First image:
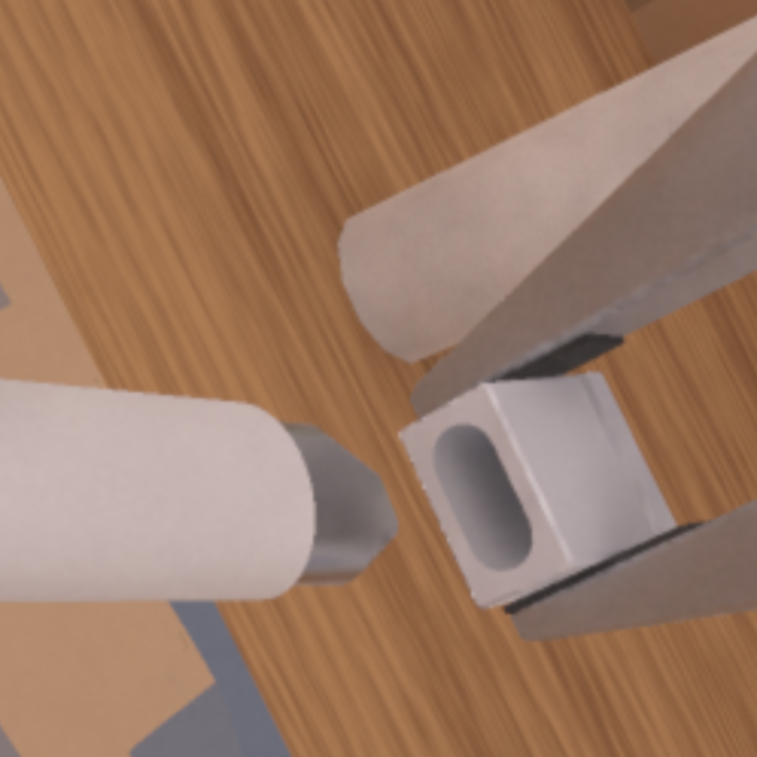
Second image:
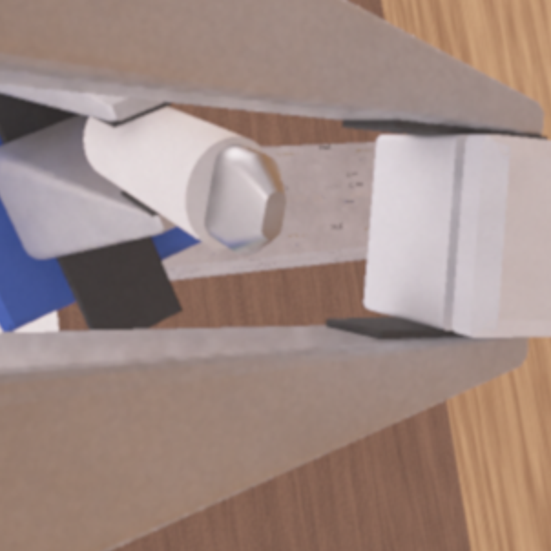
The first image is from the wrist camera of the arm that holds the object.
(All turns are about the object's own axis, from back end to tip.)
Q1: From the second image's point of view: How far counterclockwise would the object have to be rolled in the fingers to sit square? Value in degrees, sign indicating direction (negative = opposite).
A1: 31
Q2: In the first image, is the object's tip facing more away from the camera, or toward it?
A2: away
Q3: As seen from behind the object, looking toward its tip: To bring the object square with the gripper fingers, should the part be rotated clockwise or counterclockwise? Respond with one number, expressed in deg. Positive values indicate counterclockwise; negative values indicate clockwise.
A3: -31
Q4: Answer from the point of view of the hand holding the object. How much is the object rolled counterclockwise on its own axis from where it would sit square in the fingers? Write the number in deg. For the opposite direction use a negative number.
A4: 31
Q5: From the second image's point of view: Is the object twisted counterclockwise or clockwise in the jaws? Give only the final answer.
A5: clockwise
